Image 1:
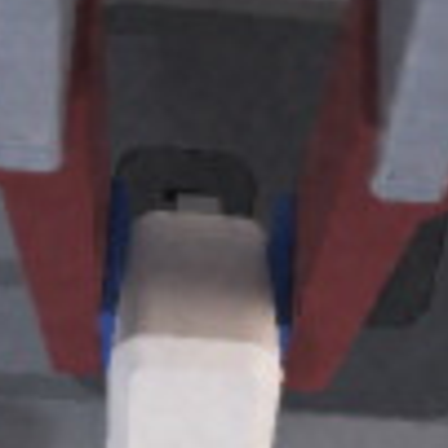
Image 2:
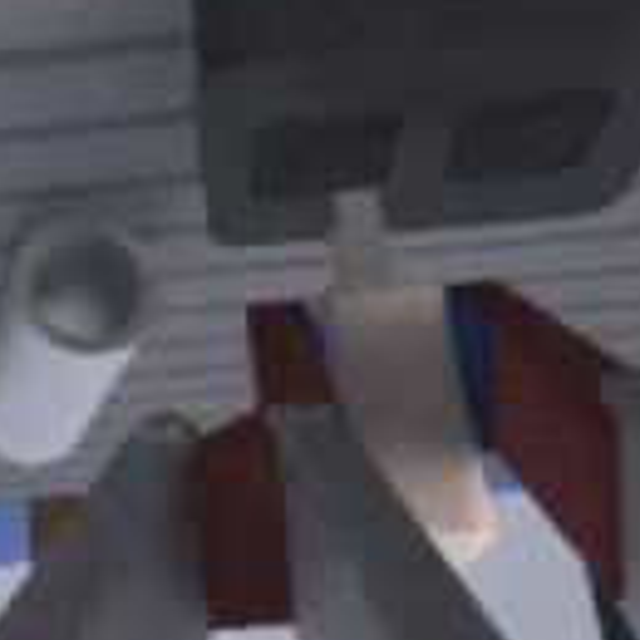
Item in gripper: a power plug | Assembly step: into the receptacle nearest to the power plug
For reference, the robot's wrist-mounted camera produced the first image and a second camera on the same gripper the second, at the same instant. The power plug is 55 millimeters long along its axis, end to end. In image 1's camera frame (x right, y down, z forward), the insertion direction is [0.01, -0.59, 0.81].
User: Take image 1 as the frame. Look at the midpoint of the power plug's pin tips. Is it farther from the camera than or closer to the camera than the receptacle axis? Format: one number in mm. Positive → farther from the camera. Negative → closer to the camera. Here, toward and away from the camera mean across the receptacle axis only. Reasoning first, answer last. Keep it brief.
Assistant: Image 1: tip at (195, 238), receptacle at (180, 233)
Image 2: tip at (349, 207), receptacle at (322, 158)
Let g be the gap along the axis, d the offset away from image 1's camera, and s the offset to the right in image 1
s ≈ 2.4 mm
In image 1 it looks 0.4 mm out along the axis: 0.38 g + 0.93 d - 0.02 s = 0.4
In image 2 it looks 8.3 mm out along the axis: 0.88 g + 0.46 d + 0.07 s = 8.3
Solving: g = 11.4 mm, d = -4.2 mm
=> -4.2

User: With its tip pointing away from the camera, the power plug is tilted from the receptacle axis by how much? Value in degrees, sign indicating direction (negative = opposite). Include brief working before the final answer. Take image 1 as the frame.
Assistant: Tip at (195, 238)
50 mm back along its center line: (191, 415)
If it were straight, that would be at (184, 402)
The difference has a component of 12.1 px farther from the camera
At about 7.16 px/mm, that's 12.1 / 7.16 = 1.7 mm
Its back end leans asin(1.7 / 50) = 2° that way, so its tip points closer to the camera
=> -2

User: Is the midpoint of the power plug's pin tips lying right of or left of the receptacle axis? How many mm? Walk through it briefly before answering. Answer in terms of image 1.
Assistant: Tip at (195, 238), receptacle at (180, 233)
Gap along the axis ≈ 11.4 mm
Pushed straight in, it lands at (196, 211)
Its miss has a component of 14.2 px right
Scale that way ≈ 6.03 px/mm
Offset = 14.2 / 6.03 = 2.4 mm
=> right, 2.4 mm
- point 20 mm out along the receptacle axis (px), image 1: (176, 284)
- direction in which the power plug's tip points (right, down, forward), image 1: [-0.01, -0.62, 0.79]
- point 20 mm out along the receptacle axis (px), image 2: (339, 269)
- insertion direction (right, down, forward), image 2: [-0.04, -0.91, 0.42]
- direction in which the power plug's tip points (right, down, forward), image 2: [-0.06, -0.92, 0.39]
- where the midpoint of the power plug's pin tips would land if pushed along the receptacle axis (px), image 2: (339, 144)

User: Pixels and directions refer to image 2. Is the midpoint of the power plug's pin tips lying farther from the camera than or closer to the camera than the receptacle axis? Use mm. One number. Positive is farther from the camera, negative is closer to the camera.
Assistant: -3.7

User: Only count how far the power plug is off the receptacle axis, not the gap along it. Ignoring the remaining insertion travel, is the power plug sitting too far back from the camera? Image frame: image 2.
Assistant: No.
